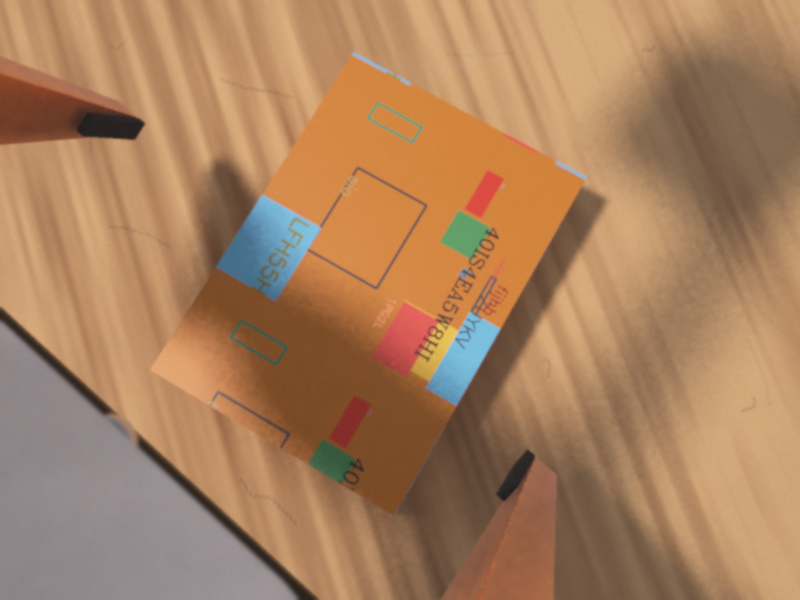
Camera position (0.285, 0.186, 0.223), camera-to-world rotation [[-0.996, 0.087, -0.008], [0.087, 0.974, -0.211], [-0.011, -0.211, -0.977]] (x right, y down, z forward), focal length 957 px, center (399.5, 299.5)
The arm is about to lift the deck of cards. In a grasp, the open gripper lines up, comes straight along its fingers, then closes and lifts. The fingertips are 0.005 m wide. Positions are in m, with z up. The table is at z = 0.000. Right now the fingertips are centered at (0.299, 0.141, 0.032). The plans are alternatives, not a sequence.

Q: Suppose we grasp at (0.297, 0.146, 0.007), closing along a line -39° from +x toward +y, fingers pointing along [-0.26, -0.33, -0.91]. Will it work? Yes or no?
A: Yes

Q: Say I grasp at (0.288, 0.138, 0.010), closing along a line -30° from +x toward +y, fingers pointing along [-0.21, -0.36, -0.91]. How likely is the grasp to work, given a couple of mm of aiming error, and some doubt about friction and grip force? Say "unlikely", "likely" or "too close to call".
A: likely

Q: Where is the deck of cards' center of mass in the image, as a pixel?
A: (374, 280)

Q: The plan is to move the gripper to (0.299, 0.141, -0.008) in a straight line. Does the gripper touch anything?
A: Yes

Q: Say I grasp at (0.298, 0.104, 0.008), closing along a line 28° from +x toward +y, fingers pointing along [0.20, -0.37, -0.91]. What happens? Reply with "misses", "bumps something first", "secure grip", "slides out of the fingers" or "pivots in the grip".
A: slides out of the fingers

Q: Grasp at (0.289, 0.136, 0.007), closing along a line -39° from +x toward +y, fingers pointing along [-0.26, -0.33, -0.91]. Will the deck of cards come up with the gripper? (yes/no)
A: yes
